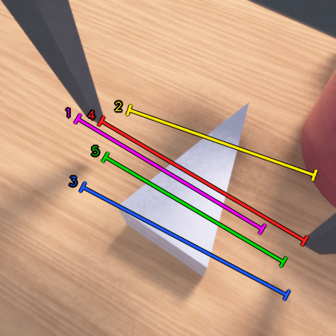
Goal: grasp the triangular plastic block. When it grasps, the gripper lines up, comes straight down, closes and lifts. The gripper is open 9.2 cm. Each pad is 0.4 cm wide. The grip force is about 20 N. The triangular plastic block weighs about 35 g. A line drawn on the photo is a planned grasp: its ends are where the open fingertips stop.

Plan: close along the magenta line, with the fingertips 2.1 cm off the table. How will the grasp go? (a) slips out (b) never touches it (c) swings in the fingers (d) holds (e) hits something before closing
d
